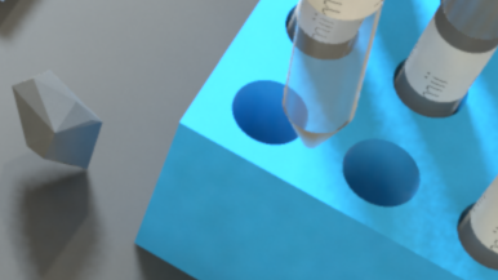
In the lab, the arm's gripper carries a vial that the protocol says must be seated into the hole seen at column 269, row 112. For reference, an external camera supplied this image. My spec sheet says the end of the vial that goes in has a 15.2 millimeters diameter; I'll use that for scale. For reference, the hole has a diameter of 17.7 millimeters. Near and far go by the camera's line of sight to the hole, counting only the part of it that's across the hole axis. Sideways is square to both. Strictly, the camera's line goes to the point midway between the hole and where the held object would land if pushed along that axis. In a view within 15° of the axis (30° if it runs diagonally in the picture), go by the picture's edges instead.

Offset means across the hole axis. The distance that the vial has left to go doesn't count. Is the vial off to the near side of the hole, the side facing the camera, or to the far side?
near
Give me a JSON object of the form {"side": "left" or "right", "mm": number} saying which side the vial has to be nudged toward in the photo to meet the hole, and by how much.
{"side": "left", "mm": 10.9}
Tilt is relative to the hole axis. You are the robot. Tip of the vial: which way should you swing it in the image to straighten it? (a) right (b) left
b
